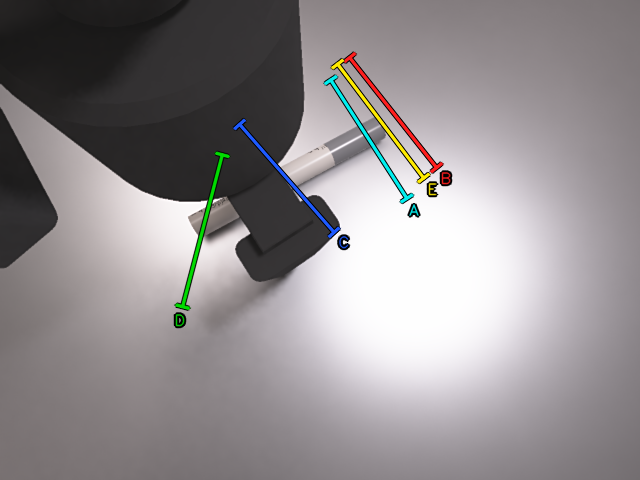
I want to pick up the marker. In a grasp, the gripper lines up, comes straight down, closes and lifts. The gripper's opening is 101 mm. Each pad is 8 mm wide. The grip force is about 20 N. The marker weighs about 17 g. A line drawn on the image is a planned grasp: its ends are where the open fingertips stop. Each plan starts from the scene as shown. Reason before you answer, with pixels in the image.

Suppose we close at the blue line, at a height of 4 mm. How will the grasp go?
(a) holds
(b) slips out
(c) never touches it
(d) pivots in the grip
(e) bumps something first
Open fingertips: [239, 124] and [334, 232]
Way in: clear.
The fingers overlap it by 12 mm from their tips.
Width at the pads: 17 mm
Once gripped, the pads press on it about 10° from head-on.
Weight: about 17 g
Center of mass: [290, 175], 2 mm horizontally from the middle of where it's gripped
The pads can hold that.
Answer: a

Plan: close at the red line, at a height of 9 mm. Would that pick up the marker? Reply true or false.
Open fingertips: [349, 57] and [436, 167]
Way in: clear.
Between the pads: nothing. They close 10 mm to the side of it.
Answer: false

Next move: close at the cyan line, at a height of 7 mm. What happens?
Open fingertips: [330, 80] and [406, 198]
Way in: clear.
The fingers overlap it by 10 mm from their tips.
Width at the pads: 15 mm
Once gripped, the pads press on it head-on.
Weight: about 17 g
Center of mass: [290, 175], 60 mm horizontally from the middle of where it's gripped
The pads can hold that.
Answer: It's held firmly, and lifts cleanly.
